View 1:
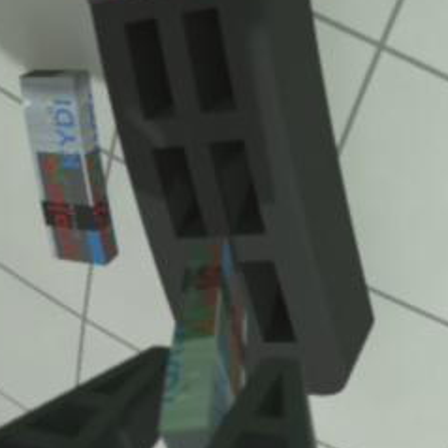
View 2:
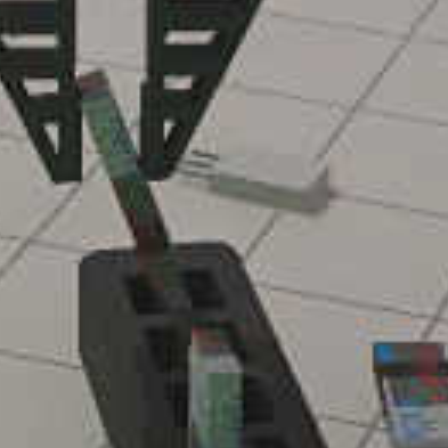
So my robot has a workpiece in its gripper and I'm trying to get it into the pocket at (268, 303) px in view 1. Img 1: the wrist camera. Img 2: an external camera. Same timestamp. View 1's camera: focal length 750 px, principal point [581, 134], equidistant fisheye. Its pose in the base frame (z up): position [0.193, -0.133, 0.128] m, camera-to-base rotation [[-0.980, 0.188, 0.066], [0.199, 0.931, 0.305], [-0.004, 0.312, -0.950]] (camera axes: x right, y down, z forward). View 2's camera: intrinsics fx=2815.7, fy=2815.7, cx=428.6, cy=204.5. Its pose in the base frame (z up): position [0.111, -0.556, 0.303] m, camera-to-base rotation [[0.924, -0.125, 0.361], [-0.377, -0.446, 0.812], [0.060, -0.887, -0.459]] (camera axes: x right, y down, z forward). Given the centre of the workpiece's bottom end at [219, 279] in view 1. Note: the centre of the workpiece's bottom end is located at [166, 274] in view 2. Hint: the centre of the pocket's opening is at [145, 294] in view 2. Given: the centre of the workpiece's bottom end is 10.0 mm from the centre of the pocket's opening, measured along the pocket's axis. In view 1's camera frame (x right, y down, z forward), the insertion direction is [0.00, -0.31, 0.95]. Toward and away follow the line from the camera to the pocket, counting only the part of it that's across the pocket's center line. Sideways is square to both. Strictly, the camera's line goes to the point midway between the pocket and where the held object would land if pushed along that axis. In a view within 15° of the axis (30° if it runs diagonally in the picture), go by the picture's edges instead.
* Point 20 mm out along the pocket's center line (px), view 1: [223, 367]
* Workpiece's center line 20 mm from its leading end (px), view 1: [211, 357]
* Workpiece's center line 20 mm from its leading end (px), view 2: [131, 186]
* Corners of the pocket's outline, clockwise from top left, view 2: [121, 275], [154, 273], [170, 313], [136, 316]
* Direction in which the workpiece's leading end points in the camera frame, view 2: [0.30, 0.86, 0.41]
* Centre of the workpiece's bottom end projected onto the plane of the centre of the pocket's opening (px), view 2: [165, 318]
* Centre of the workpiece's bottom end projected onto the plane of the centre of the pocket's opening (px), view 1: [243, 251]
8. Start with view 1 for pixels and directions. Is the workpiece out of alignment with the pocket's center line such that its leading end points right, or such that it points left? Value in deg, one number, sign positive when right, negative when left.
-19
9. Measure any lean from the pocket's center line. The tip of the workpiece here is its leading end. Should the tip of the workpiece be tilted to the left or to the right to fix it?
The tip should be tilted to the right.
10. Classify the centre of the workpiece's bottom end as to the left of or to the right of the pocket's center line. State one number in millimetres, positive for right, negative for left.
-9
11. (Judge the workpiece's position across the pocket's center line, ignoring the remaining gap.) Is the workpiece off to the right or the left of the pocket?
It's off to the left.
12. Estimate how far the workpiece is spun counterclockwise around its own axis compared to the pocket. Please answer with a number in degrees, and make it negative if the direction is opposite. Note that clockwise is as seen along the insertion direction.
-5
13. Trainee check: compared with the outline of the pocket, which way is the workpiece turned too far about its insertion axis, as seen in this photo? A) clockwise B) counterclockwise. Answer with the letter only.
A
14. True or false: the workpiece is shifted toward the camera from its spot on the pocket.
True
